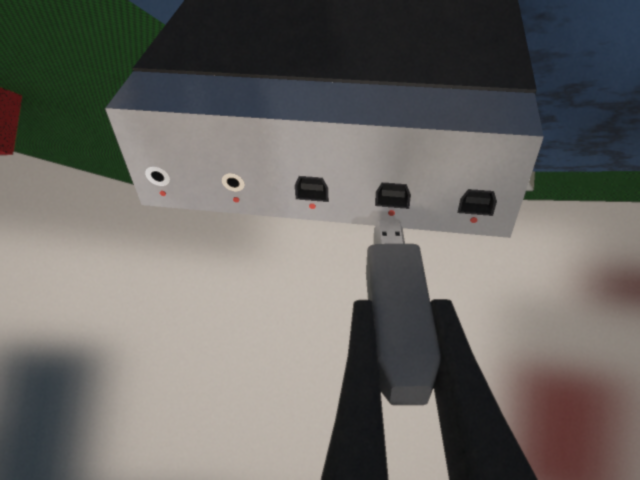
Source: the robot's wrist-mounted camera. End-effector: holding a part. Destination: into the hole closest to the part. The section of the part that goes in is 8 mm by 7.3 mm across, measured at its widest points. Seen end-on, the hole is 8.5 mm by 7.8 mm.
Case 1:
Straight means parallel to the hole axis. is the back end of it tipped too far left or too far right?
right
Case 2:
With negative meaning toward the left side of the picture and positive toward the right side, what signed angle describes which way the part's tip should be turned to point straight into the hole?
+9°
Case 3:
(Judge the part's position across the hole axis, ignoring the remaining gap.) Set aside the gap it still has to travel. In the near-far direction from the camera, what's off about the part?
It's too far from the camera.
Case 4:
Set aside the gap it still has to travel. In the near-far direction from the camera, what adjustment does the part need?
Move it nearer the camera.
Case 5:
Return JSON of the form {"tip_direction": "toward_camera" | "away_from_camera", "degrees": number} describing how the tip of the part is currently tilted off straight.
{"tip_direction": "away_from_camera", "degrees": 4}
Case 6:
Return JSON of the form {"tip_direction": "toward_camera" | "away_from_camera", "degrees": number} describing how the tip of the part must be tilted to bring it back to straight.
{"tip_direction": "toward_camera", "degrees": 4}
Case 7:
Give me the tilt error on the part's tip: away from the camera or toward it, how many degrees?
Away from the camera, 4°
